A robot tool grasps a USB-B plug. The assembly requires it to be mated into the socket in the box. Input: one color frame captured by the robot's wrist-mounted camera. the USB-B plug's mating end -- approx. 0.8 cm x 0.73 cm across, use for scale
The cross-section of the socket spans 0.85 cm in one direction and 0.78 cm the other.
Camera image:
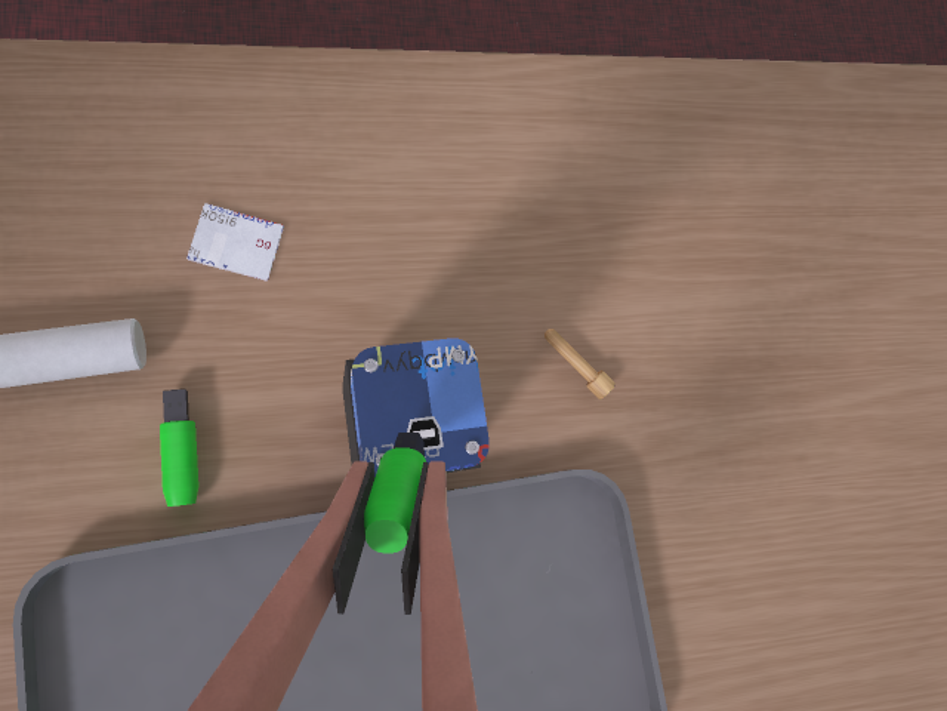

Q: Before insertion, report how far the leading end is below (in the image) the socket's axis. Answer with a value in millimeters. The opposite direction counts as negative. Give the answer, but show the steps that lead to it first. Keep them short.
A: Leading end at (409, 443), socket at (424, 433)
Gap along the axis ≈ 7.7 mm
Pushed straight in, it lands at (406, 445)
Its miss has a component of 11.9 px down in the image
Scale that way ≈ 3.49 px/mm
Offset = 11.9 / 3.49 = 3.4 mm
=> 3.4
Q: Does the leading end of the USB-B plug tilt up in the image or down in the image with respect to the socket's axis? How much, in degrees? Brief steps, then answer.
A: Leading end at (409, 443)
30 mm back along its center line: (394, 505)
If it were straight, that would be at (423, 435)
The difference has a component of 69.3 px down in the image
At about 4.26 px/mm, that's 69.3 / 4.26 = 16.3 mm
Its tail end leans asin(16.3 / 30) = 33° that way, so its leading end points up in the image
=> up, 33 degrees
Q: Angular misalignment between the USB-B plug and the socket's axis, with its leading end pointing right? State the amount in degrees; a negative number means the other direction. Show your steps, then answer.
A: Leading end at (409, 443)
30 mm back along its center line: (394, 505)
If it were straight, that would be at (423, 435)
The difference has a component of 25.5 px left
At about 4.19 px/mm, that's 25.5 / 4.19 = 6.1 mm
Its tail end leans asin(6.1 / 30) = 12° that way, so its leading end points right
=> 12
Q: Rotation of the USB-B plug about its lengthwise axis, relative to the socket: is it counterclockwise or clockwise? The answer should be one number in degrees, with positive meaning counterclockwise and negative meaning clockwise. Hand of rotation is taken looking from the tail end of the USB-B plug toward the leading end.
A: -5
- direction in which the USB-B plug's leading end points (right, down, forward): [0.04, -0.38, 0.92]
